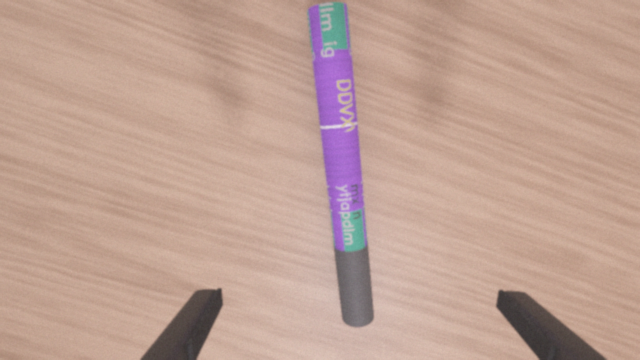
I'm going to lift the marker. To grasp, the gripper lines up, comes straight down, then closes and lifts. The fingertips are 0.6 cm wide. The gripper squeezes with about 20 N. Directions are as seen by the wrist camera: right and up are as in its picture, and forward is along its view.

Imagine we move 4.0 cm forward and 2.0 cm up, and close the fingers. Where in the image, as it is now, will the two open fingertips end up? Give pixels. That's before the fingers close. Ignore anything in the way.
(252, 212) and (440, 213)

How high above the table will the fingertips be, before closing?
2.0 cm

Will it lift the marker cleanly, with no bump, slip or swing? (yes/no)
no
